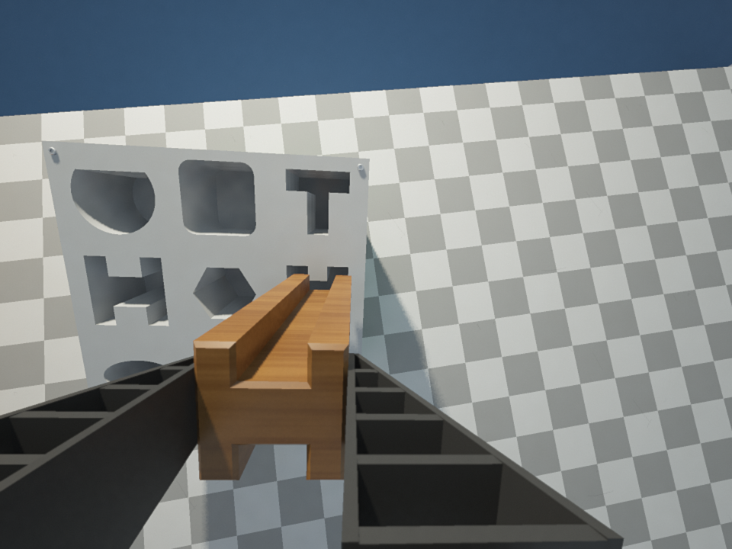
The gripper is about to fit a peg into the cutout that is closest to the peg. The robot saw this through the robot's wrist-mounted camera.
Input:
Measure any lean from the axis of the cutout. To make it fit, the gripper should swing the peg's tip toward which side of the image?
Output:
Left

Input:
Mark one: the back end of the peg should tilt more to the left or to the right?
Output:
right

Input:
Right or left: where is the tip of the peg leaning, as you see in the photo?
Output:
right

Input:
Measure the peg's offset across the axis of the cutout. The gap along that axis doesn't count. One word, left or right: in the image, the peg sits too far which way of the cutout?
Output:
right

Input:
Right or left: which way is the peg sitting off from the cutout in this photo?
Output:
right

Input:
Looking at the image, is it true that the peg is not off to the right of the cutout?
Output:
No

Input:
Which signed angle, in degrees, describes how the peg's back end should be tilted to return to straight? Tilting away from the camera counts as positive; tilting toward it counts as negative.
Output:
+5°
